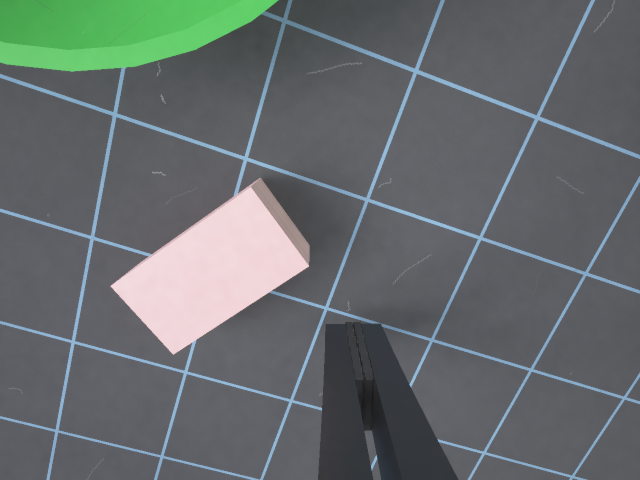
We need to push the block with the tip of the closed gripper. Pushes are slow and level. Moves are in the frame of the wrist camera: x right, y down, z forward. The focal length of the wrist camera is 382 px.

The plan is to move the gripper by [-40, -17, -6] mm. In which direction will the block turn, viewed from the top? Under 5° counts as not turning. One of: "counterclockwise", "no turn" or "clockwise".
clockwise

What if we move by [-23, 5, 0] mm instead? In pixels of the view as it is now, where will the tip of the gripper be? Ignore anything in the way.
[276, 358]

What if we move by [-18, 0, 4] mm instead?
[295, 340]
